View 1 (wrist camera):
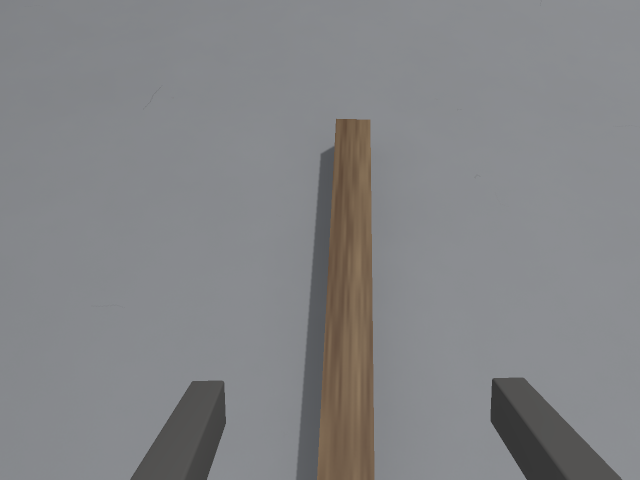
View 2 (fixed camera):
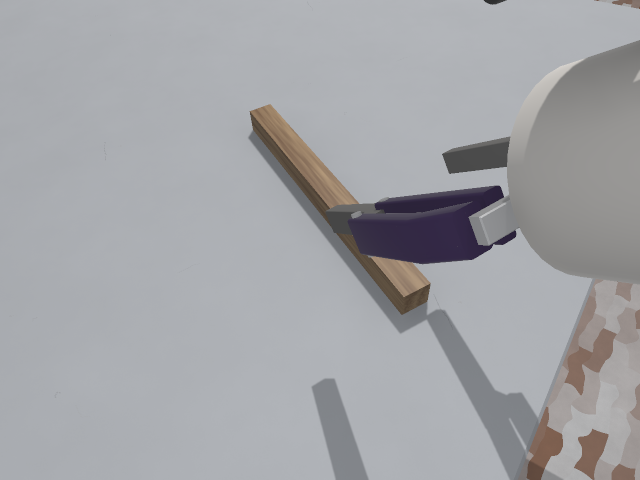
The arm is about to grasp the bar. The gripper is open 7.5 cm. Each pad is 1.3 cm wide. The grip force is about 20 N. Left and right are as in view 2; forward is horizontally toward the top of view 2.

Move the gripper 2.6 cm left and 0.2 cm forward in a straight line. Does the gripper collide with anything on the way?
No.
